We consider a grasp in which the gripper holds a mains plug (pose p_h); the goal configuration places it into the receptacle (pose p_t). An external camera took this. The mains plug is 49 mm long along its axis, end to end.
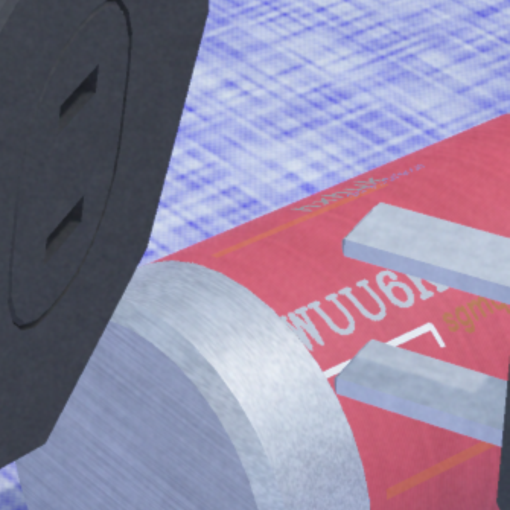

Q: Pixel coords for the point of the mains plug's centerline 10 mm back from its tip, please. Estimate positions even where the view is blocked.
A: (475, 333)

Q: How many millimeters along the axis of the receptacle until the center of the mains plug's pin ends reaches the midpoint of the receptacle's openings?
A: 24.8 mm

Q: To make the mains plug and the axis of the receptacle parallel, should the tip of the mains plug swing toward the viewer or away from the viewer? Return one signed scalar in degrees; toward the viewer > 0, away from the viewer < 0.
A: +9

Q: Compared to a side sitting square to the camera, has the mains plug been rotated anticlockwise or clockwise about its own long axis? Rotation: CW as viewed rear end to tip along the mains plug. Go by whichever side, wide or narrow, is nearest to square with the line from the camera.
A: Anticlockwise

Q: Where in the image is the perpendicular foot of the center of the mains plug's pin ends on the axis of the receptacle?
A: (364, 258)

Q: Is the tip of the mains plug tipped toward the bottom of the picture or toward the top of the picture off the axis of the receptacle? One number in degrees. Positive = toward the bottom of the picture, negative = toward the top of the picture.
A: +1

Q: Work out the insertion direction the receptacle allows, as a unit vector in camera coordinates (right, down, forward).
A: [-0.87, -0.29, 0.40]

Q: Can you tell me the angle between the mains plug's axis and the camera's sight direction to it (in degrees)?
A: 70°

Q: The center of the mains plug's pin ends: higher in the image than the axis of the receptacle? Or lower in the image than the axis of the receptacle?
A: Lower

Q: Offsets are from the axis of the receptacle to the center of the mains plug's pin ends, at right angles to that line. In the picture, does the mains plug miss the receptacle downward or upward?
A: It misses downward in the picture.

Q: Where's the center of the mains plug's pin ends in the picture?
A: (353, 297)

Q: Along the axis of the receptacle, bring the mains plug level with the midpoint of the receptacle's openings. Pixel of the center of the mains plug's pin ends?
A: (62, 202)

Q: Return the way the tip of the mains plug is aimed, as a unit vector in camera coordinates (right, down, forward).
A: [-0.81, -0.25, 0.54]

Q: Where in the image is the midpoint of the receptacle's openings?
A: (71, 165)

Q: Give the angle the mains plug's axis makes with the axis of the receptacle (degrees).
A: 9°
